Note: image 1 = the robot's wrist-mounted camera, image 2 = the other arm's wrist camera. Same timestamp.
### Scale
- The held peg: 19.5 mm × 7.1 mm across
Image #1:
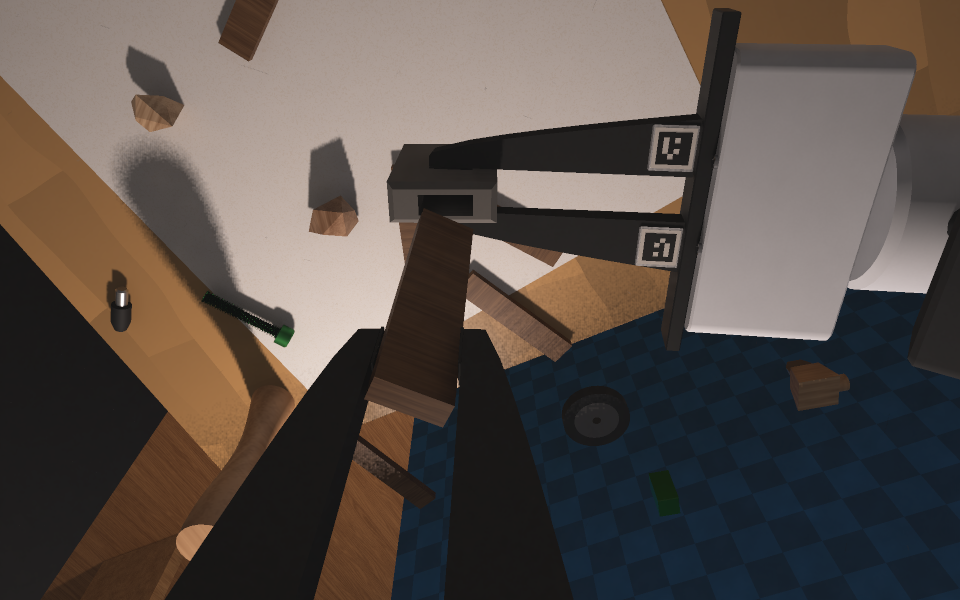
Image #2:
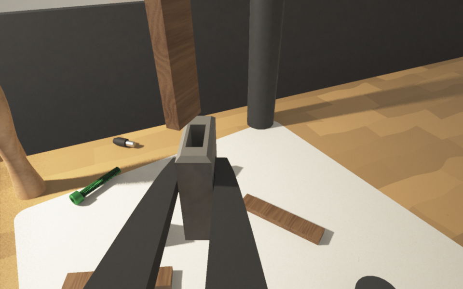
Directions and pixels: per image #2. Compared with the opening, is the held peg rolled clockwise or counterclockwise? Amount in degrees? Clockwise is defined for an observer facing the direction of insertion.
clockwise, 24°
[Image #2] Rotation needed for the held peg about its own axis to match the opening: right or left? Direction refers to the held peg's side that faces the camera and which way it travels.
right
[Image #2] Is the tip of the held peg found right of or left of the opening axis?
left
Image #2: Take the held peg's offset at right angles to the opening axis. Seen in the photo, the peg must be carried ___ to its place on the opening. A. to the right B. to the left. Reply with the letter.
A
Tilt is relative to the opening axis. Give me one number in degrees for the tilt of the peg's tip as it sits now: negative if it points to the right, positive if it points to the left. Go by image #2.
-2°
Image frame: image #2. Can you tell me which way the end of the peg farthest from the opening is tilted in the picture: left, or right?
Left
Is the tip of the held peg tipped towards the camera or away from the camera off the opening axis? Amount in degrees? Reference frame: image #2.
towards, 1°
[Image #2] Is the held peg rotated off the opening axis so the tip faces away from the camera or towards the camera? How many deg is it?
towards, 1°
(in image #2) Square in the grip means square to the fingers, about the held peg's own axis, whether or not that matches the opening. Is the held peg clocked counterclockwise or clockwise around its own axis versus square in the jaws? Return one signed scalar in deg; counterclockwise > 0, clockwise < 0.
-24
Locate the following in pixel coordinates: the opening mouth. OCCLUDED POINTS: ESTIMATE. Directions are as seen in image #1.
(445, 205)
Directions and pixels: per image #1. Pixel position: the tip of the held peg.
(445, 226)
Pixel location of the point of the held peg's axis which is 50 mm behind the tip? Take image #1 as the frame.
(431, 294)
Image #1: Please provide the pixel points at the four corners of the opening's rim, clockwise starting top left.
(417, 195), (472, 195), (473, 215), (418, 215)
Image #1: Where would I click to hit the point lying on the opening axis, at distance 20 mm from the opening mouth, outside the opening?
(442, 225)
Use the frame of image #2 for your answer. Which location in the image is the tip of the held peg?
(184, 119)
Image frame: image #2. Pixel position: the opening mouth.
(196, 135)
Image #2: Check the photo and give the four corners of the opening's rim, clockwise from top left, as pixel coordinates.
(190, 124), (205, 124), (202, 147), (185, 147)
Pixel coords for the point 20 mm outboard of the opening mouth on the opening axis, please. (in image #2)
(193, 98)
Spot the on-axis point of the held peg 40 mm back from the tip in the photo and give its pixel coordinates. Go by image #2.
(172, 32)
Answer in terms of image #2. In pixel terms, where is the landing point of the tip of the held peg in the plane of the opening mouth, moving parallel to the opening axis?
(186, 135)
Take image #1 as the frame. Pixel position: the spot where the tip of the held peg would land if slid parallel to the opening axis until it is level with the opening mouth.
(446, 218)
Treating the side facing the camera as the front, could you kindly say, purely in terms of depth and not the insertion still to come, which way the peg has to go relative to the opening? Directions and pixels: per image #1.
Toward the front
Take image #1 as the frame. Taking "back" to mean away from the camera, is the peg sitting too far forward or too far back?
too far back
